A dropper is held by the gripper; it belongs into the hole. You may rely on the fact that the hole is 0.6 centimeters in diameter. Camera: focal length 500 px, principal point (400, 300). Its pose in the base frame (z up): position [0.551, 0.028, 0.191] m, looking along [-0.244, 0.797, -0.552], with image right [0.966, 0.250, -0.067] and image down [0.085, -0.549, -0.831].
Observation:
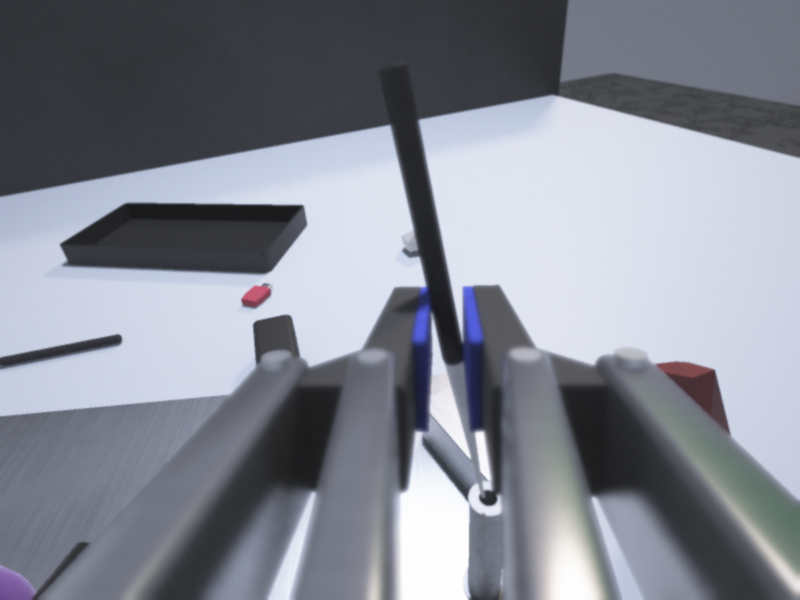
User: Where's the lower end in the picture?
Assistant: (482, 496)

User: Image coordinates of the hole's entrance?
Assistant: (488, 497)

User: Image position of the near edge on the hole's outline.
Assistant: (487, 506)

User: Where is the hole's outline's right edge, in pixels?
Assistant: (498, 499)

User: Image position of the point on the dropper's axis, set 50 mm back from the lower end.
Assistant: (453, 358)

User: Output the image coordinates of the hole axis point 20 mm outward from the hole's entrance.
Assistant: (490, 455)

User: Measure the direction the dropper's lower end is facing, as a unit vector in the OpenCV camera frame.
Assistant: [0.22, 0.88, 0.43]

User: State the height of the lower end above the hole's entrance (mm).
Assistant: 6 mm

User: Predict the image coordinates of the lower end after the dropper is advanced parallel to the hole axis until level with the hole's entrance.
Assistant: (482, 507)

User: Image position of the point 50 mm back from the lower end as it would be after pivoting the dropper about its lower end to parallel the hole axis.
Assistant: (487, 370)

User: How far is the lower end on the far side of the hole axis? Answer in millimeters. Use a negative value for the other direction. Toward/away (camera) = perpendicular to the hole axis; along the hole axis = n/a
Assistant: -4

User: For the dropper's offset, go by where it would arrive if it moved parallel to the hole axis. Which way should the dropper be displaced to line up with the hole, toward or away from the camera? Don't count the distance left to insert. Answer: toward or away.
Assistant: away

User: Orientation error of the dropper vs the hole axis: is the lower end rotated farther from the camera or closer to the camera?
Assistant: closer

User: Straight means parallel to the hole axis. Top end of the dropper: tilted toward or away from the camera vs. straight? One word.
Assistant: away

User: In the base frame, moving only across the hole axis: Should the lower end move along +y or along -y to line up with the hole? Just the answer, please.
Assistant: +y

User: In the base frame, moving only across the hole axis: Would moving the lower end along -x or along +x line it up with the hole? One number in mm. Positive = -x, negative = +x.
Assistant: -1

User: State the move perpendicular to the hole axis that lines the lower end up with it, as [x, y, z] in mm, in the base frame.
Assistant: [1.4, 3.7, 0.0]

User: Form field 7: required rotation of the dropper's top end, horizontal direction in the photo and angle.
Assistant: Right, 10°

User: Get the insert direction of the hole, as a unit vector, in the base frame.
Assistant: [0.00, 0.00, -1.00]
